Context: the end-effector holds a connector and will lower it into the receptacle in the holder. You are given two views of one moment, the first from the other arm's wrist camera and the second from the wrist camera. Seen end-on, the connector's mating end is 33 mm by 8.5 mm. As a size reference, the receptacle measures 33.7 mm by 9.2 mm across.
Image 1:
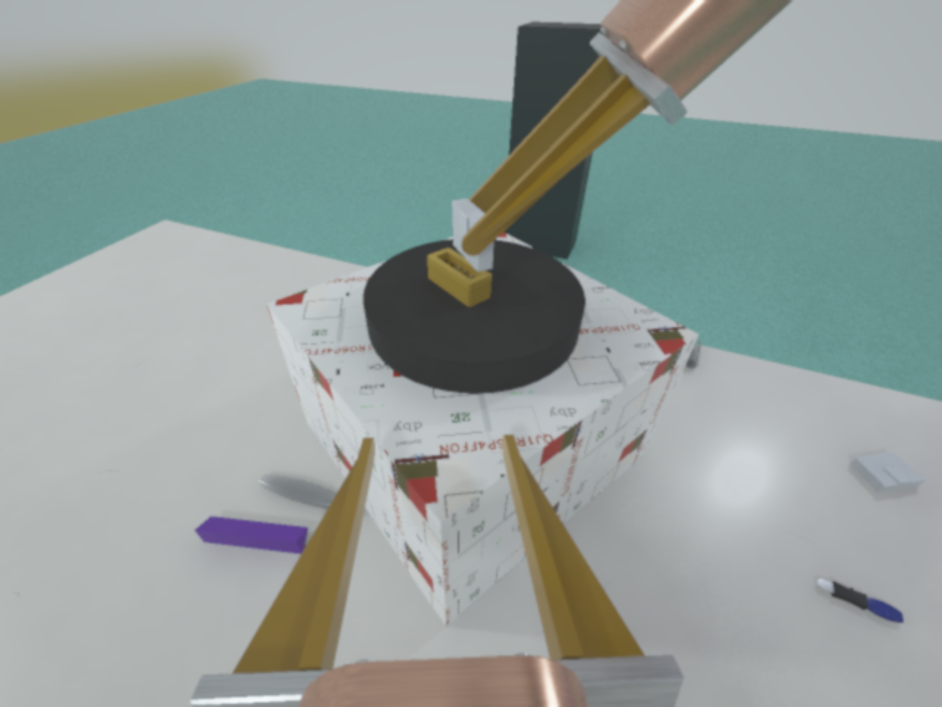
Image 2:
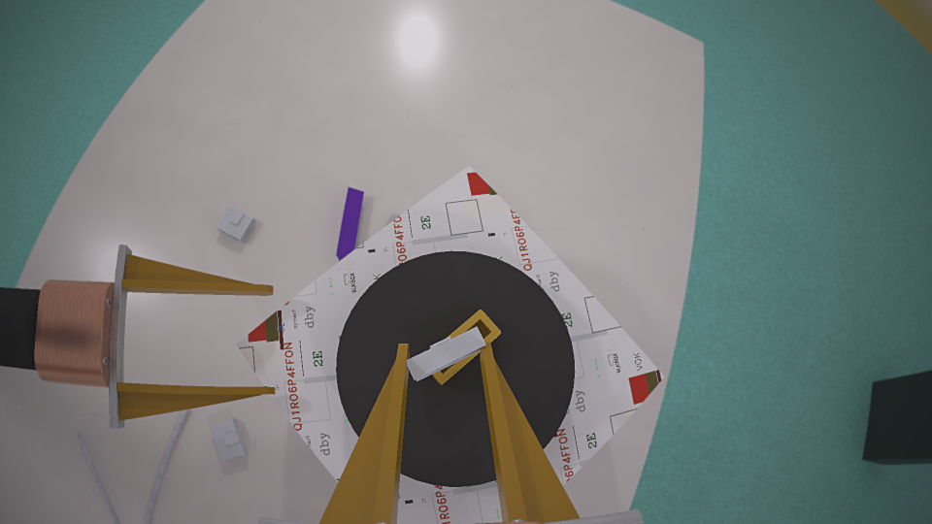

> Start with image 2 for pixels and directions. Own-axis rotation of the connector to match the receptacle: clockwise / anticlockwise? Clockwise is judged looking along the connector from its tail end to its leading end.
anticlockwise
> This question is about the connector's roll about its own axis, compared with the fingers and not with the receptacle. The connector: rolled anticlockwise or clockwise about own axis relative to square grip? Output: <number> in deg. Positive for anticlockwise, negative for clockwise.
25.4
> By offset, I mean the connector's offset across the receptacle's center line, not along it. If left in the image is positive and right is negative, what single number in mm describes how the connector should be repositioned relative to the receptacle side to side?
-9.6 mm
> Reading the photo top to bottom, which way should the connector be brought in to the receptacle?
Toward the top
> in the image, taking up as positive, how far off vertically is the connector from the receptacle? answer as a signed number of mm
-8.0 mm
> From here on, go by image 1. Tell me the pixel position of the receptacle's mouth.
(458, 264)
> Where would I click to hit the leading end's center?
(471, 256)
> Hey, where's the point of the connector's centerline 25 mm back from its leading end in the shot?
(472, 213)
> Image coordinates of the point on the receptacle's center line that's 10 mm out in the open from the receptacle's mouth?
(458, 249)
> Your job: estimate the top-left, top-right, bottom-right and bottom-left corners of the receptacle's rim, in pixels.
(435, 256), (447, 251), (482, 274), (470, 279)
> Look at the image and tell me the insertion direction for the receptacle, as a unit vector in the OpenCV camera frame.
[0.00, 0.76, 0.66]
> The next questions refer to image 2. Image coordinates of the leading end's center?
(443, 359)
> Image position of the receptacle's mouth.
(461, 346)
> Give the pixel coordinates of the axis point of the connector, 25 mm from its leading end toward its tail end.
(445, 353)
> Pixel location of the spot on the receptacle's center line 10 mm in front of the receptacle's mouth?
(463, 343)
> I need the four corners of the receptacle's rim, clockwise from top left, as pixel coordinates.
(431, 360), (480, 318), (491, 331), (442, 373)
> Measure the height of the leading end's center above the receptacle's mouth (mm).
10.9 mm
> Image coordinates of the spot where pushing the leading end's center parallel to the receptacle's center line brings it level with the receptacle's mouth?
(443, 361)
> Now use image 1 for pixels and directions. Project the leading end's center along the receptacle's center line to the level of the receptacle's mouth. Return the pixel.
(471, 273)
